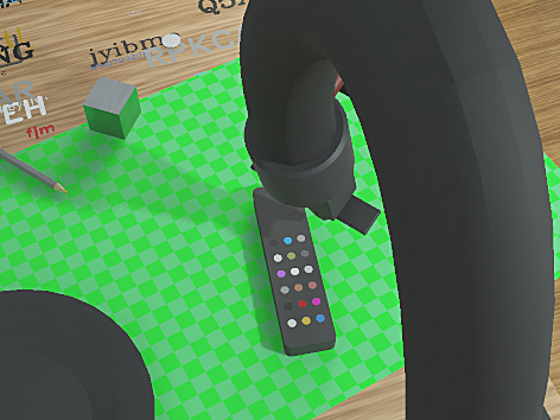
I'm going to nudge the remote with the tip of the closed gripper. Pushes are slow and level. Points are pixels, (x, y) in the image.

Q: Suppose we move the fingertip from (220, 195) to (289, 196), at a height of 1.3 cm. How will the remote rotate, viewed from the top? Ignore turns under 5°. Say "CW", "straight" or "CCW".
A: CW
